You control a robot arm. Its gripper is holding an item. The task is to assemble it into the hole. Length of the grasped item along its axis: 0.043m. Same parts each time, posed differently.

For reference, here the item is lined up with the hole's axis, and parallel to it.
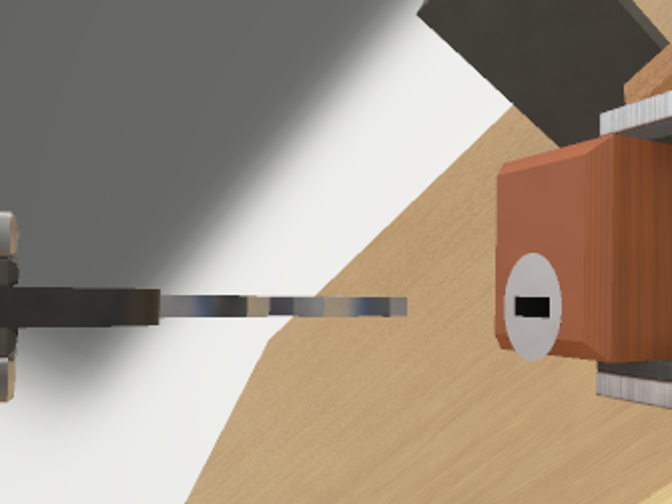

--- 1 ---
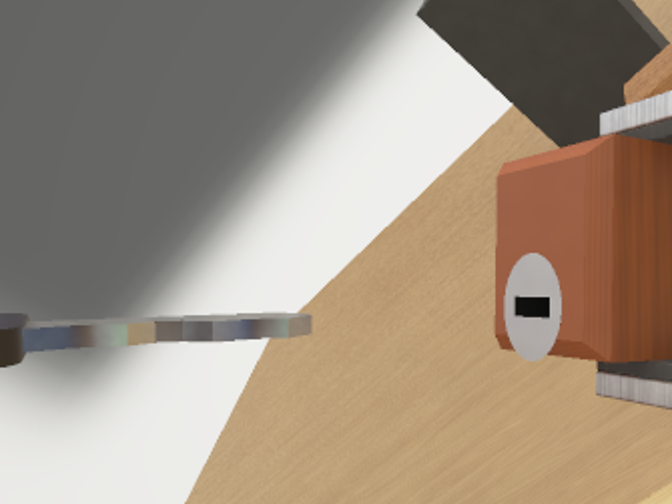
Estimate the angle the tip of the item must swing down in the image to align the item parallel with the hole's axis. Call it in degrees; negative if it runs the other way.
2
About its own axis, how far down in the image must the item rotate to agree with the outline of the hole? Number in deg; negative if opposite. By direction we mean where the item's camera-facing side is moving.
-3
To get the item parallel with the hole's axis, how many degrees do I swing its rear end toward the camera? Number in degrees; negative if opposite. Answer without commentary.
3
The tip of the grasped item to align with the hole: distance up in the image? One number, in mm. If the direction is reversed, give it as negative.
1.9
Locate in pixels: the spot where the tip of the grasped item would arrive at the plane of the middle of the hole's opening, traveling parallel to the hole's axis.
(516, 321)
